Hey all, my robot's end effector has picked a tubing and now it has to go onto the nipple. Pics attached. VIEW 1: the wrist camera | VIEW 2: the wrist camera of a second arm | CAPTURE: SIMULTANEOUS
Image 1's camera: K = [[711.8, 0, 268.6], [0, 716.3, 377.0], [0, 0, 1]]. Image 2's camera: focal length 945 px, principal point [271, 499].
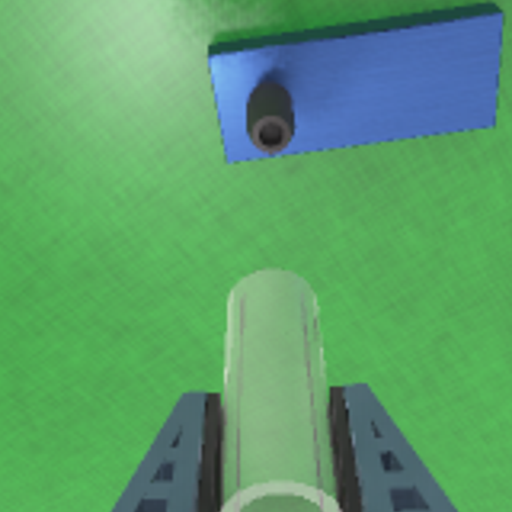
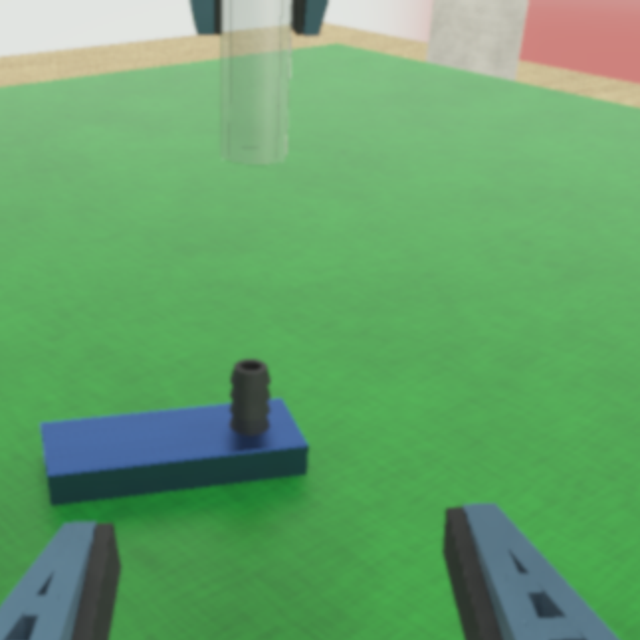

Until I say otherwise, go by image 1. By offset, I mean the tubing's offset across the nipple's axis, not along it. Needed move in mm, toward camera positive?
12 mm

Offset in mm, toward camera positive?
-12 mm

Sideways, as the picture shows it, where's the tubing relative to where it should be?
Too far left

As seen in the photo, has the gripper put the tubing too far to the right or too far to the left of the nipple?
It has put it too far to the left.
